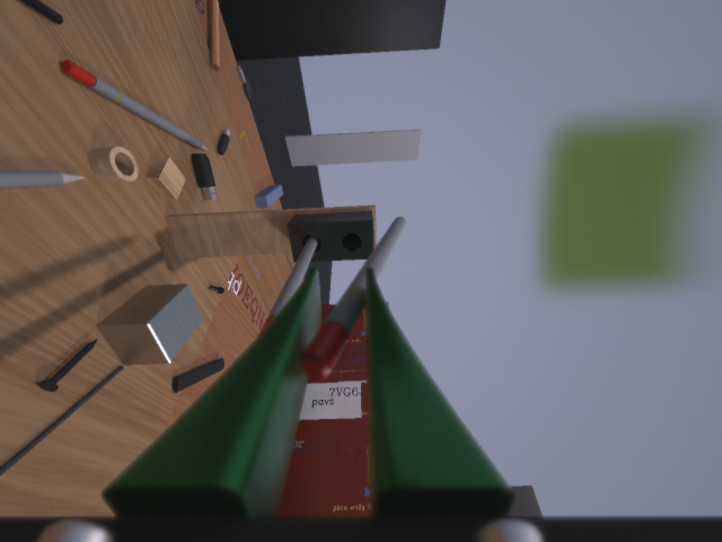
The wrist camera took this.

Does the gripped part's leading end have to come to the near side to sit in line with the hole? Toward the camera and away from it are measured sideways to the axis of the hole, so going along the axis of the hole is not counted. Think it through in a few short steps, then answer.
Leading end at [403, 216], hole at [351, 242]
Gap along the axis ≈ 17.6 mm
Pushed straight in, it lands at [399, 209]
Its miss has a component of 23.7 px to the near side
Scale that way ≈ 1.43 px/mm
Offset = 23.7 / 1.43 = 16.6 mm
Final answer: no
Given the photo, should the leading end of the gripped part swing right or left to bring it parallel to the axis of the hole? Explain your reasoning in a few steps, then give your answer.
Leading end at [403, 216]
50 mm back along its center line: [386, 245]
If it were straight, that would be at [419, 246]
The difference has a component of 32.2 px left
At about 2.3 px/mm, that's 32.2 / 2.3 = 14.0 mm
Its back end leans asin(14.0 / 50) = 16° that way, so its leading end points right
Final answer: left
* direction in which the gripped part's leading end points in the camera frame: [0.28, -0.42, 0.86]
